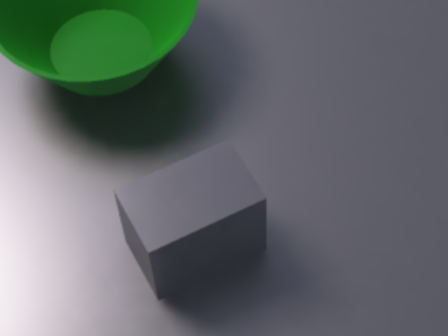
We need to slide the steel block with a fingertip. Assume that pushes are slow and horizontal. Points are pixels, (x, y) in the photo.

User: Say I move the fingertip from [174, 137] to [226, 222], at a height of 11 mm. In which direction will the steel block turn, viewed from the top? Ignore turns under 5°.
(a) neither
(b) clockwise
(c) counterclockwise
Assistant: b
